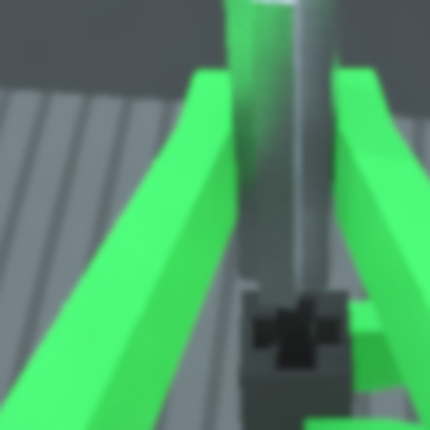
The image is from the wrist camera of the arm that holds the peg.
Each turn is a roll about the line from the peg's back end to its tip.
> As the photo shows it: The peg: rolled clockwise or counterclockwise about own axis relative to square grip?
clockwise
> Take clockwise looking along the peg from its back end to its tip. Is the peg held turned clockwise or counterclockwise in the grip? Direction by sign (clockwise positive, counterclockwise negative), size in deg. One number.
12
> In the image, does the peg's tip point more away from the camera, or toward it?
away
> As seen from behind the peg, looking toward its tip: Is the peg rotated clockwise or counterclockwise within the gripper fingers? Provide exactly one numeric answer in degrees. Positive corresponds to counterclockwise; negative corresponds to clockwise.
-12
